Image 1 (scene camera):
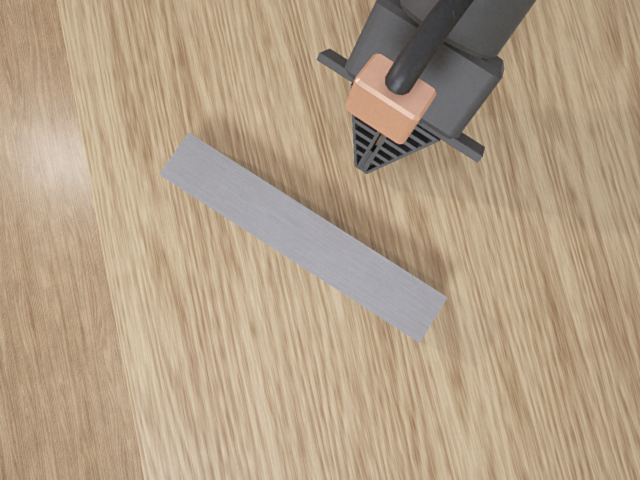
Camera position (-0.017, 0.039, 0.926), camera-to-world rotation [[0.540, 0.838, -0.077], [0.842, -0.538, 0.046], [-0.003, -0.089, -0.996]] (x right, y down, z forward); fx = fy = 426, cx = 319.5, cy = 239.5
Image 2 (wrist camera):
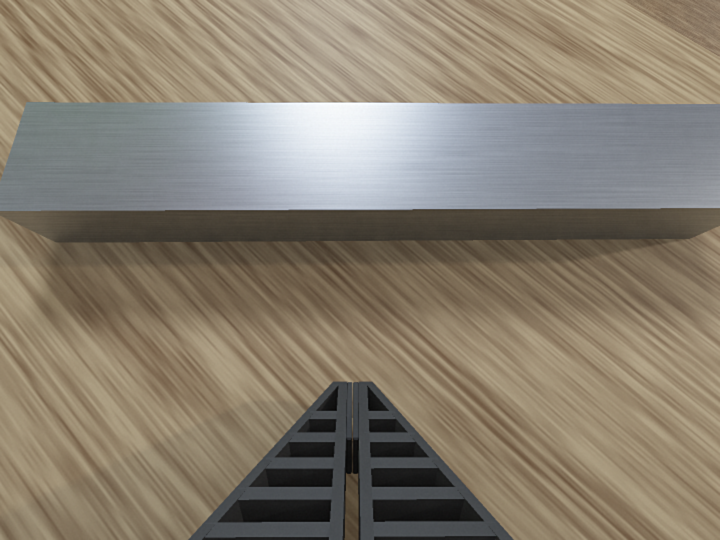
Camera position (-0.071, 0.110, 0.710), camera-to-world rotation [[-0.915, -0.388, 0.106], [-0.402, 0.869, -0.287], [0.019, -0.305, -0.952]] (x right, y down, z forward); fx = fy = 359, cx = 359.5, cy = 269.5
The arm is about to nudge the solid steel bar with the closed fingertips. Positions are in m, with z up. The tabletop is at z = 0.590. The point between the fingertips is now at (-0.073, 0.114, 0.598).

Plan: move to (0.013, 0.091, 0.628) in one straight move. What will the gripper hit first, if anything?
Nothing
